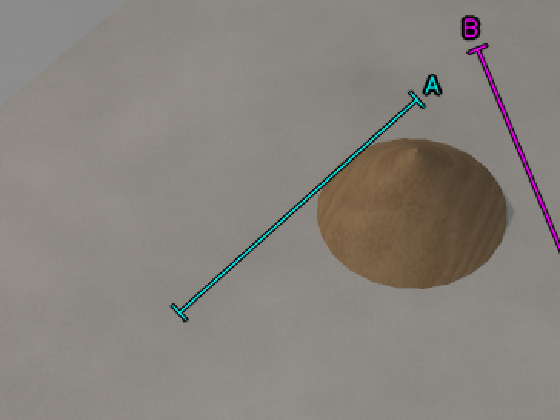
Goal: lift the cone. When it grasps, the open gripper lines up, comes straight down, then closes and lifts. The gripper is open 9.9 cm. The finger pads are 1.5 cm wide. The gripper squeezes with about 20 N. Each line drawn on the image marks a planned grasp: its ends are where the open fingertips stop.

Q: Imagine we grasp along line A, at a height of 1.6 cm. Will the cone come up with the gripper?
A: No
